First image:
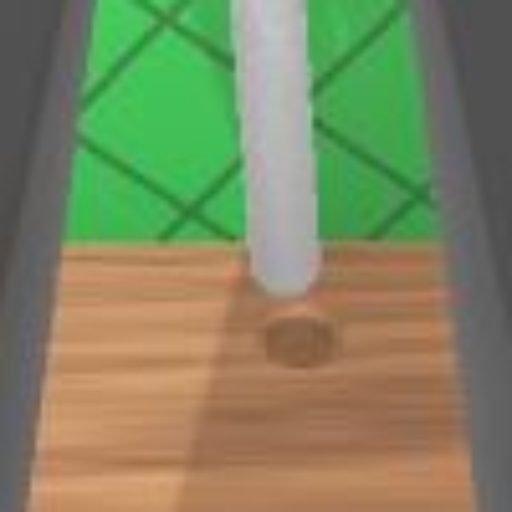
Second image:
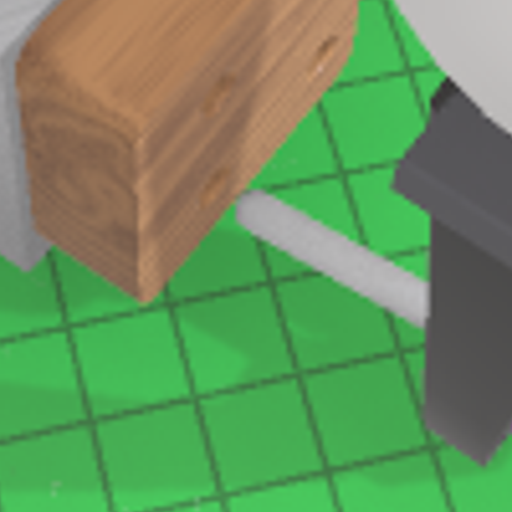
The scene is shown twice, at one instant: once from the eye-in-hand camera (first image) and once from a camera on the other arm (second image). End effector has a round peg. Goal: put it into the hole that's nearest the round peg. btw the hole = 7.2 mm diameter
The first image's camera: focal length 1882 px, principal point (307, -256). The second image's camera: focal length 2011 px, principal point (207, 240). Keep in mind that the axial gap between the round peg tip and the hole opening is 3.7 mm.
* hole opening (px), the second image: (214, 186)
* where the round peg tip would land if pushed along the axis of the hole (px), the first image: (286, 317)
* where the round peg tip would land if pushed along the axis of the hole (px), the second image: (218, 188)
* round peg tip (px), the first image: (287, 287)
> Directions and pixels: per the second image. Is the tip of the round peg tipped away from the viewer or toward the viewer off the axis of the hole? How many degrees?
1.7 degrees toward
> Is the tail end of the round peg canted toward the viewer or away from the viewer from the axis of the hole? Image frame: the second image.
away
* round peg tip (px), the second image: (237, 201)
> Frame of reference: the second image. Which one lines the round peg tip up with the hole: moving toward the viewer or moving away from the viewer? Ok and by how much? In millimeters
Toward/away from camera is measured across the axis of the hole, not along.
2.8 mm toward
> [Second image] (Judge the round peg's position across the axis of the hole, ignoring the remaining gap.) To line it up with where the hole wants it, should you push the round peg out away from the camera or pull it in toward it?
Pull in
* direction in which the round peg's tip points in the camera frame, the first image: [0.05, 0.90, 0.42]
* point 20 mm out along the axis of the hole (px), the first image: (303, 163)
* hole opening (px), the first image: (300, 336)
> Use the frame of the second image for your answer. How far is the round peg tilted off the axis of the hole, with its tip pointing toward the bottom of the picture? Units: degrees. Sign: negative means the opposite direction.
3.2
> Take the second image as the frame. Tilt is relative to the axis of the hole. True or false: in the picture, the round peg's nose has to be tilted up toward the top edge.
True
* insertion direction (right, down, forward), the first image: [-0.02, 0.91, 0.42]
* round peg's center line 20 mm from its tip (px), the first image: (275, 113)
